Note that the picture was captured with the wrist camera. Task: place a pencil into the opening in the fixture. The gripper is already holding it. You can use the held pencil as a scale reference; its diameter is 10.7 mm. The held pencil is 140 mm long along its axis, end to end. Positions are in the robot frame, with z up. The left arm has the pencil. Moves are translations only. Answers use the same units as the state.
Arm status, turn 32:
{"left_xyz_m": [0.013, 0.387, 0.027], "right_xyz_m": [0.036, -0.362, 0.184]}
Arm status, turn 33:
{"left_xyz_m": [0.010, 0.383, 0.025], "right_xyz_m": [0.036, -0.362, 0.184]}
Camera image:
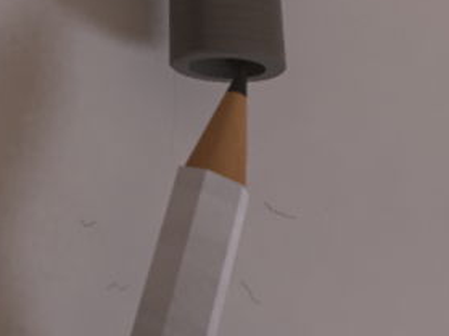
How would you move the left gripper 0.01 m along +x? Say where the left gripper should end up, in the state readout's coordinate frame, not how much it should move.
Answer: [0.020, 0.383, 0.025]
